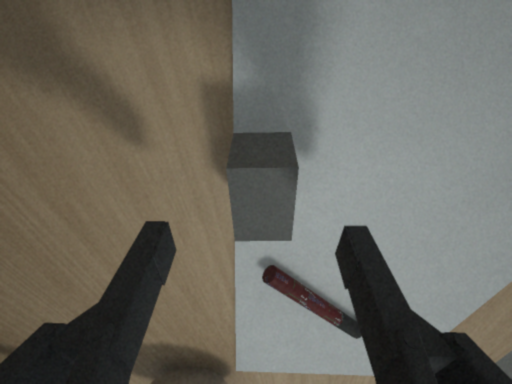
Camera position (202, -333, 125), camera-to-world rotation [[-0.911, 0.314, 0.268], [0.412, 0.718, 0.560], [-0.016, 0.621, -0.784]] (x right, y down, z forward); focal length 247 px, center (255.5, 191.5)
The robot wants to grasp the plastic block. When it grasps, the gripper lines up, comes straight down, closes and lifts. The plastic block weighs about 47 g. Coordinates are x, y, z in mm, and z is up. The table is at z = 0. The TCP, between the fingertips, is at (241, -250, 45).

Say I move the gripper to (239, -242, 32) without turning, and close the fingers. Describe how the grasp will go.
It's held firmly, and lifts cleanly.
